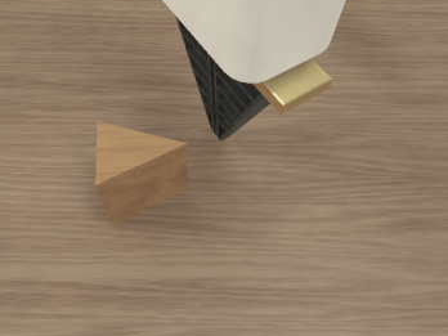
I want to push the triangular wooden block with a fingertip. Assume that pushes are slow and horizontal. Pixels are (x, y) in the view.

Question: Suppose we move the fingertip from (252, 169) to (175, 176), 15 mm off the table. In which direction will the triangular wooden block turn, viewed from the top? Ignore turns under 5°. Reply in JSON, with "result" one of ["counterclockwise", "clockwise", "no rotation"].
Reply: {"result": "no rotation"}
